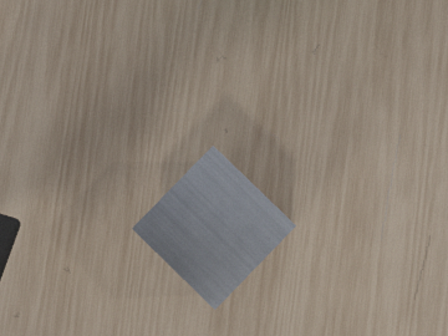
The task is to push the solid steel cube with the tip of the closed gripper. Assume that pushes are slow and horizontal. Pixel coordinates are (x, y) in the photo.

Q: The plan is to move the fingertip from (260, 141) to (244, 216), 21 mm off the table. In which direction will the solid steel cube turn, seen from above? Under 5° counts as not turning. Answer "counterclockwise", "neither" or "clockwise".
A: clockwise
